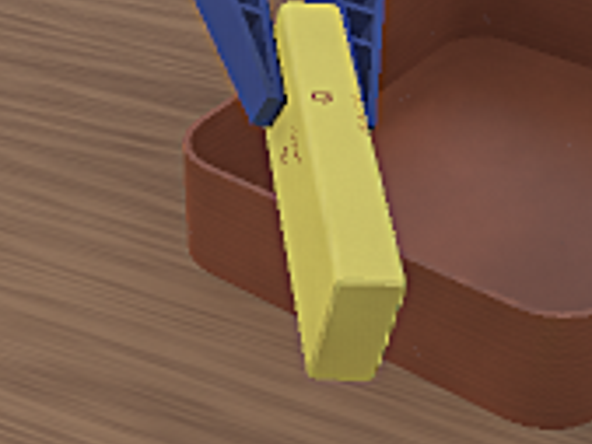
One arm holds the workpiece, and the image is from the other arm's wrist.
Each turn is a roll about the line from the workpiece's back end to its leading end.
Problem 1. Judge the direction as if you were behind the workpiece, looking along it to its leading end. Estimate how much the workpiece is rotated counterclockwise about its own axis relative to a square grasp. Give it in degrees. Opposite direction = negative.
-15.5
